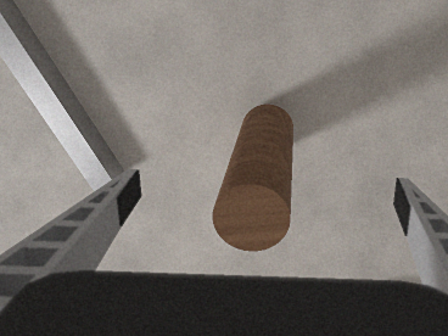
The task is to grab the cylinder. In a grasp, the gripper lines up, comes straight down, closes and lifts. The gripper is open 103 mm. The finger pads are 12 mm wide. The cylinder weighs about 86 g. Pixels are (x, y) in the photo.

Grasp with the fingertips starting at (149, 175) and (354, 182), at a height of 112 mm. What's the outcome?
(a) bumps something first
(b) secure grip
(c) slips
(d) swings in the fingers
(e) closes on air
c
